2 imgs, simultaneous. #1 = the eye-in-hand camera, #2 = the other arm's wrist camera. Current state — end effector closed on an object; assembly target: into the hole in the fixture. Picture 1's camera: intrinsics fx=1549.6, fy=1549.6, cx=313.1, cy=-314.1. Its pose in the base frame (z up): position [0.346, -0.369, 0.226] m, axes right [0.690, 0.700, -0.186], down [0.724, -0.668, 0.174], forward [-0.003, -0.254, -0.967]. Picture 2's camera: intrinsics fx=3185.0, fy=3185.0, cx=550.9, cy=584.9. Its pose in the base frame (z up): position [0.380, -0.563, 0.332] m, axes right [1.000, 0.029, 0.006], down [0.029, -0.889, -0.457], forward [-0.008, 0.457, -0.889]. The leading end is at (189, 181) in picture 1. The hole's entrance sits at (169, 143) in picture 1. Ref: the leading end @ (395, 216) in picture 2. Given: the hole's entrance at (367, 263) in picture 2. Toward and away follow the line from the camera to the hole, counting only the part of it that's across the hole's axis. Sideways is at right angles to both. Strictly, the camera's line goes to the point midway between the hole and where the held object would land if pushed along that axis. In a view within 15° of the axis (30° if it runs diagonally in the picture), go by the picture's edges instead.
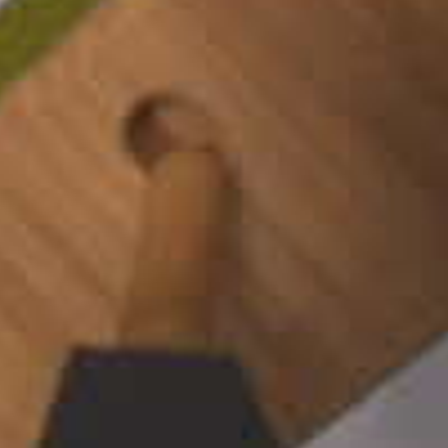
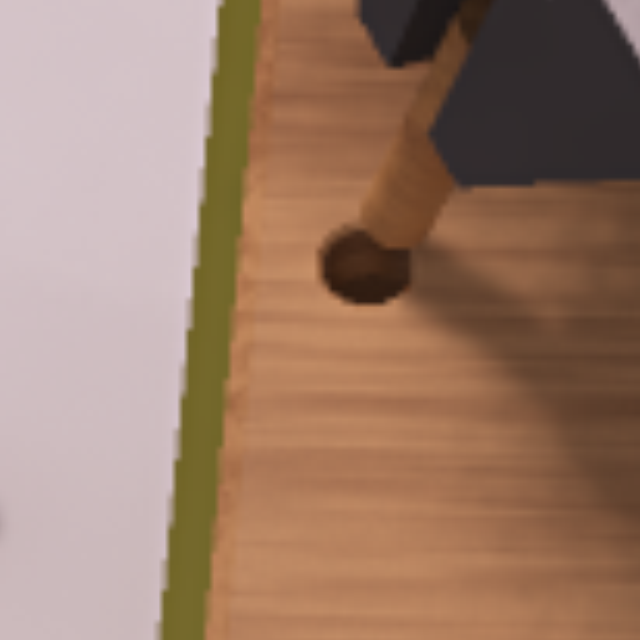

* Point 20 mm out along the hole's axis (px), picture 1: (78, 293)
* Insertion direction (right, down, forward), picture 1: [0.19, -0.17, 0.97]
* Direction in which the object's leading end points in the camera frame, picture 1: [0.04, -0.43, 0.90]
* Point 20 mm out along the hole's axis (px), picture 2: (355, 111)
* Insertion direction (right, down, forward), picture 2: [-0.01, 0.46, 0.89]
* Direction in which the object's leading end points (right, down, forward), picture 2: [-0.29, 0.35, 0.89]
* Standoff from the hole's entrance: 4.3 mm
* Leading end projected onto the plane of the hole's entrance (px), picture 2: (398, 247)
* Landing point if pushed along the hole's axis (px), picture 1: (205, 153)

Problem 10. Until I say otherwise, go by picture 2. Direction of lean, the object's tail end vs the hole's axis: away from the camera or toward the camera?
Toward

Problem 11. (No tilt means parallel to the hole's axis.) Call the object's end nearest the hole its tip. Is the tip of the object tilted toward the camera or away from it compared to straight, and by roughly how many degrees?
Away from the camera, 7°

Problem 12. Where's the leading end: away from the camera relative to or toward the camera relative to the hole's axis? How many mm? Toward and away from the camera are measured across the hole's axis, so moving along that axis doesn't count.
1.3 mm away

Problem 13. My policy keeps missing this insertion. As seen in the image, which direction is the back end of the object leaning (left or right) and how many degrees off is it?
Right, 16 degrees

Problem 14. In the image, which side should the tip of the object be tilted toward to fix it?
Right
